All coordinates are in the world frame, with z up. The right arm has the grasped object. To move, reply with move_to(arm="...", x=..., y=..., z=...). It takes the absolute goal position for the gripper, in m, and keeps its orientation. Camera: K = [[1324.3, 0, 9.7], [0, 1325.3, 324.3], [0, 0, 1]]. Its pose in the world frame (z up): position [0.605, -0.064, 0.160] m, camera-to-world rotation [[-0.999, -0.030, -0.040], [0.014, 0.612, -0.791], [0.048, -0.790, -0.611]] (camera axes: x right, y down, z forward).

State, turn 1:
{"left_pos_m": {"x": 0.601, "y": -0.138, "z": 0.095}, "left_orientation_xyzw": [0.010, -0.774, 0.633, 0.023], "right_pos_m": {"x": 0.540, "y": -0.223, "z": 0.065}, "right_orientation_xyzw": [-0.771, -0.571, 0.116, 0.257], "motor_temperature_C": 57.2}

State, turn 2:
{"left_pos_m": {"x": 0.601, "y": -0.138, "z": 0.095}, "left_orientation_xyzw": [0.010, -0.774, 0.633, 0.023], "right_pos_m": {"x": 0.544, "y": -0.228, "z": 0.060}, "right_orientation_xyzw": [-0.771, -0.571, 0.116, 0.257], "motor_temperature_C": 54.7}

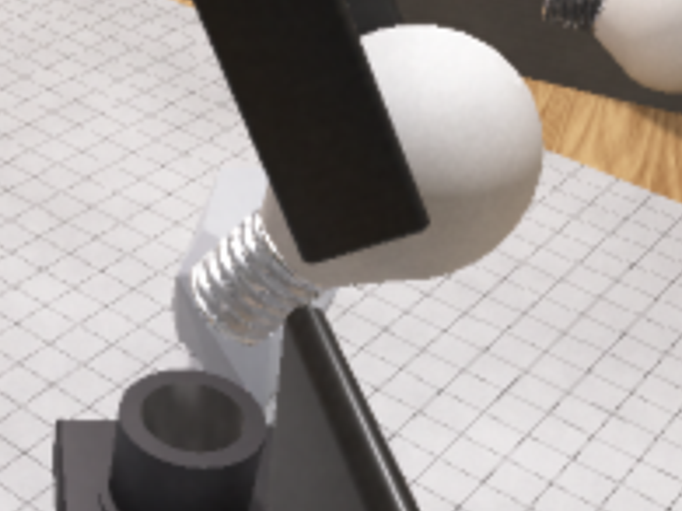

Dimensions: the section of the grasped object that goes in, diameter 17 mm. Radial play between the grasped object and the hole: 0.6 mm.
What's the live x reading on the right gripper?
0.544 m
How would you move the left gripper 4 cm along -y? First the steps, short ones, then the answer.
Now at {"x": 0.601, "y": -0.138, "z": 0.095}
Move by {"x": 0.000, "y": -0.040, "z": 0.000}
x: 0.601 + 0.000 = 0.601
y: -0.138 - 0.040 = -0.178
z: 0.095 + 0.000 = 0.095
Answer: move_to(arm="left", x=0.601, y=-0.178, z=0.095)
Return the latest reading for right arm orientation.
[-0.771, -0.571, 0.116, 0.257]
